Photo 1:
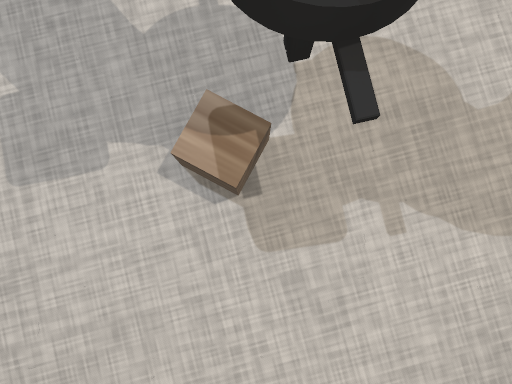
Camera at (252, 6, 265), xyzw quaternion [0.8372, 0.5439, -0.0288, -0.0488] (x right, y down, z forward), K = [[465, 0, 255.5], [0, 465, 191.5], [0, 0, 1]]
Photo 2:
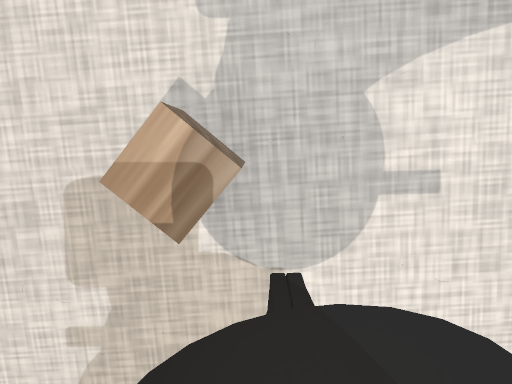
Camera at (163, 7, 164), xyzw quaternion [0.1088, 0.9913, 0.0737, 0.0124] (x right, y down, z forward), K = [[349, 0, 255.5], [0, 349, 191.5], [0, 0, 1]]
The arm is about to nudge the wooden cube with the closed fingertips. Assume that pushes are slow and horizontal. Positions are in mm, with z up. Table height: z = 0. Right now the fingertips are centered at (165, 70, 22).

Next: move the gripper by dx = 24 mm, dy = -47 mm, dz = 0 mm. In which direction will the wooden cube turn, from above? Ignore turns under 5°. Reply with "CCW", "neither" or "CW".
neither
